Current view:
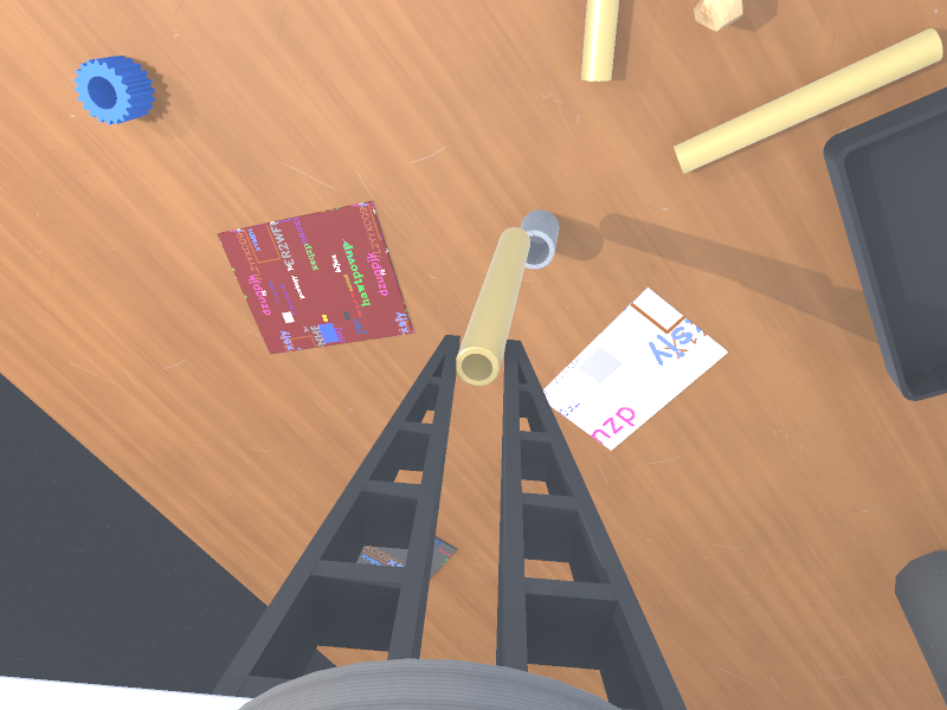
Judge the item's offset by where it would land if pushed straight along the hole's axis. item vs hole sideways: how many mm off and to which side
9 mm, left
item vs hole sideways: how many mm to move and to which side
9 mm, right
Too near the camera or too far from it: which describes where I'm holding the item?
Too near the camera.
